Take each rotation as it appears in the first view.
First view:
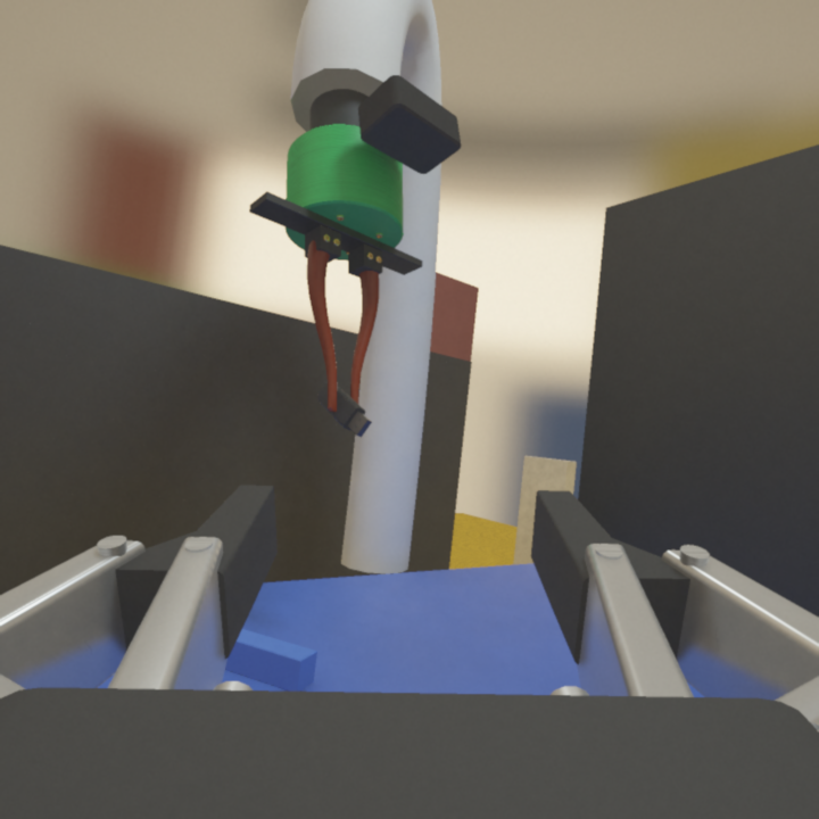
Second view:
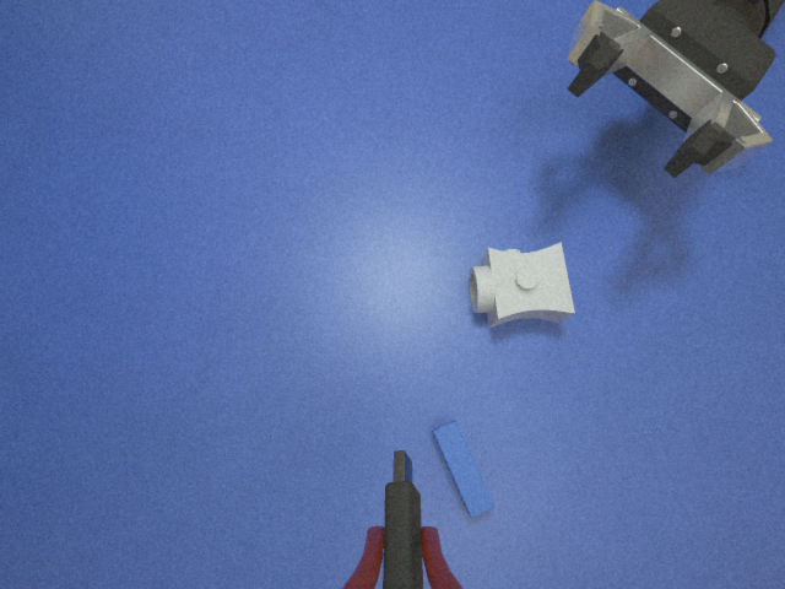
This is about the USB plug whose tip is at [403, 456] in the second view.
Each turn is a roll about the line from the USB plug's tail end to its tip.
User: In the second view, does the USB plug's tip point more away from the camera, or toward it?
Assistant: away
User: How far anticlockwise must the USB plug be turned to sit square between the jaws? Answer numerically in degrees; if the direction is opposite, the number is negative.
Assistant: +15
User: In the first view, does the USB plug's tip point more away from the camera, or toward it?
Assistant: toward
